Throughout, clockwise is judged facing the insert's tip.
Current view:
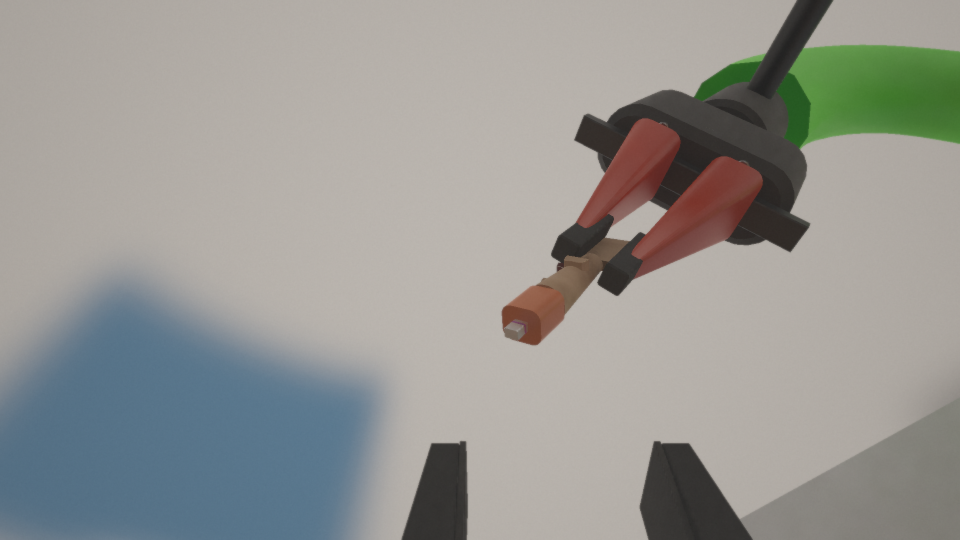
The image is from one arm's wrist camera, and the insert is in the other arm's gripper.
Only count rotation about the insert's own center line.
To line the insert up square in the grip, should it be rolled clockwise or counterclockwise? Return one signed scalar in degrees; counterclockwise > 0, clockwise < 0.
-23
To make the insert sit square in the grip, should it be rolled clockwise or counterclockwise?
Clockwise
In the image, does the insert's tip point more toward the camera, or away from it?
Toward
